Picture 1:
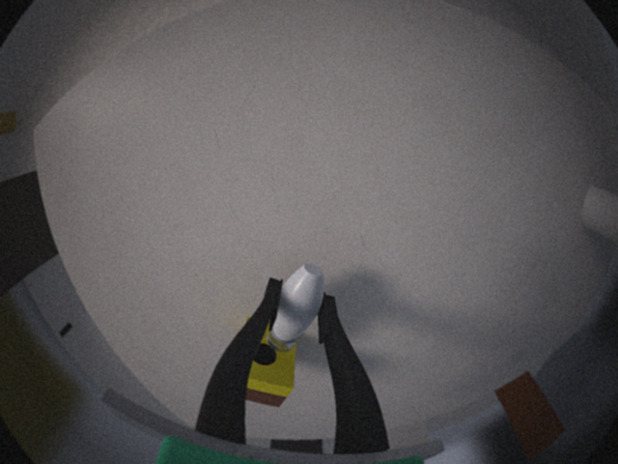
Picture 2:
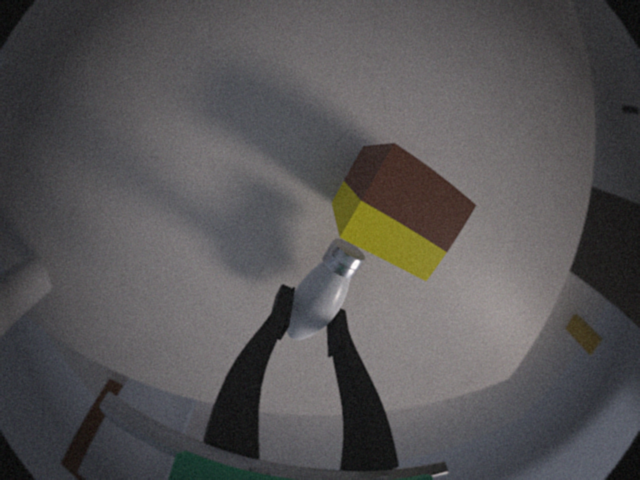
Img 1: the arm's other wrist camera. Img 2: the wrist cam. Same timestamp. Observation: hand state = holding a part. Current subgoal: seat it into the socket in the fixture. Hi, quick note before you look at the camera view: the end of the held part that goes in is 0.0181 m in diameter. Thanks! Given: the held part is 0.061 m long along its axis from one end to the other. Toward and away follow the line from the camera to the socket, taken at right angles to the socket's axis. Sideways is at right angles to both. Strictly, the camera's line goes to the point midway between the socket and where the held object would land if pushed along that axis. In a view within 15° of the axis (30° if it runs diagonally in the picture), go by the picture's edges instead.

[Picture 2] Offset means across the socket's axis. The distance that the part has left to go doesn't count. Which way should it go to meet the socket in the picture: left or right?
Right
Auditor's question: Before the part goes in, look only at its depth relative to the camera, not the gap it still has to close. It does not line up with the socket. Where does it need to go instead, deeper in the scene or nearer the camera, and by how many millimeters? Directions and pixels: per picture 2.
Nearer the camera, 2.3 mm
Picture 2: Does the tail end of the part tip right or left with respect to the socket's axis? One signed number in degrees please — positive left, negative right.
0
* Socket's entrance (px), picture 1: (263, 353)
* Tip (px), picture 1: (280, 341)
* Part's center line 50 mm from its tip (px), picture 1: (306, 285)
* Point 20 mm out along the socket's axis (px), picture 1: (270, 336)
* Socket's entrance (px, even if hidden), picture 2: (379, 242)
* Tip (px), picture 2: (349, 248)
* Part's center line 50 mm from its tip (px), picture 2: (303, 321)
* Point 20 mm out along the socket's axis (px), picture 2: (356, 277)
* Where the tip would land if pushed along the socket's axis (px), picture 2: (361, 229)
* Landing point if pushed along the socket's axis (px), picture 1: (275, 350)
